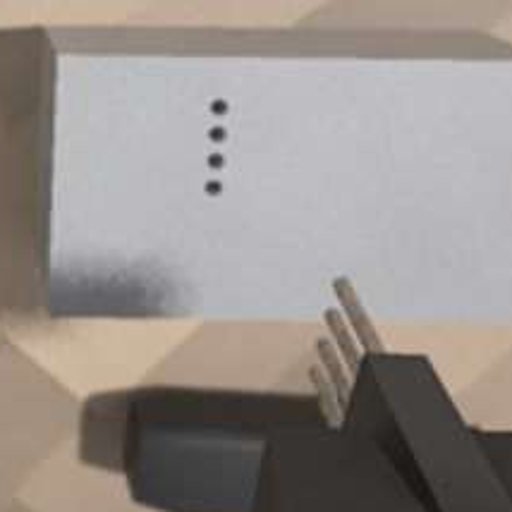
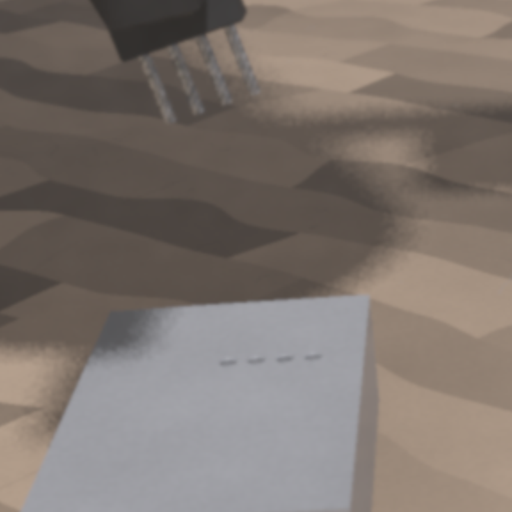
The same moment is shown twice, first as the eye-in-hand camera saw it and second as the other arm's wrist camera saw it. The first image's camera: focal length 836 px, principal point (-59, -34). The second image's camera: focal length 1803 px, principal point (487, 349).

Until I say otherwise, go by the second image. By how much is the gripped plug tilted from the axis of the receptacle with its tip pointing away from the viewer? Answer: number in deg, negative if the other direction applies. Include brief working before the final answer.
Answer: If it were straight, the gripped plug would be seen about 75° from end-on
It's seen about 80° from end-on
Its rear end leans 80 - 75 = 5° away from the viewer, so its tip points toward the viewer
So: -5

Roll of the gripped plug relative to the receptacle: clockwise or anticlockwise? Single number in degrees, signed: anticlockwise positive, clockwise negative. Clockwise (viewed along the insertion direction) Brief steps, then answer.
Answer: Across its tip, its midline runs from (166, 123) to (260, 91)
Matched to the receptacle, that would run from (166, 123) to (260, 91)
So it's rolled about 0°
So: 0

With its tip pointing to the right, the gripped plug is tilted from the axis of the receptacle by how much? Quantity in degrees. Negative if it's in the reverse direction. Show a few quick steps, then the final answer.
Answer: Tip at (213, 107)
10 mm back along its center line: (180, 27)
If it were straight, that would be at (202, 23)
The difference has a component of 22.4 px to the left
At about 8.8 px/mm, that's 22.4 / 8.8 = 2.5 mm
Its rear end leans asin(2.5 / 10) = 14° that way, so its tip points to the right
So: 14

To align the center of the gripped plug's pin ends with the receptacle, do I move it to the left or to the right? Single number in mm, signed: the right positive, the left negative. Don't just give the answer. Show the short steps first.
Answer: Tip at (213, 107), receptacle at (270, 358)
Gap along the axis ≈ 32.2 mm
Pushed straight in, it lands at (244, 359)
Its miss has a component of 26.2 px to the left
Scale that way ≈ 8.15 px/mm
Offset = 26.2 / 8.15 = 3.2 mm
So: 3.2

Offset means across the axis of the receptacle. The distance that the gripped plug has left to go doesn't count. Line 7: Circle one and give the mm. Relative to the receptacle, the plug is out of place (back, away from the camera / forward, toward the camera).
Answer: Back, away from the camera, 0.9 mm

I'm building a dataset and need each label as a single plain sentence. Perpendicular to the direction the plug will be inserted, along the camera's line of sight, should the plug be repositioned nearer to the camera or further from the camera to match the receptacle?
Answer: It should be repositioned nearer to the camera.

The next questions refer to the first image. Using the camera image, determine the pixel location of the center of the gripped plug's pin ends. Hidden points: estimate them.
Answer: (327, 328)

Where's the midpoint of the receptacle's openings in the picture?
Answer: (216, 148)

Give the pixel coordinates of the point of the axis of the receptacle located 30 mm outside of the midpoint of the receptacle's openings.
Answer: (325, 279)

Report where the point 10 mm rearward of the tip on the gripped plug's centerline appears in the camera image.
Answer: (377, 436)

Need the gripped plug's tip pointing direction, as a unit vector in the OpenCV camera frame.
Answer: [0.04, -0.42, 0.91]

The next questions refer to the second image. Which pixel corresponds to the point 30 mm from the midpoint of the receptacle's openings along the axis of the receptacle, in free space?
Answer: (243, 124)

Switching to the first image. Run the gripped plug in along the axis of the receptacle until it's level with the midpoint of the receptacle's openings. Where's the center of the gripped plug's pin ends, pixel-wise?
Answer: (210, 173)
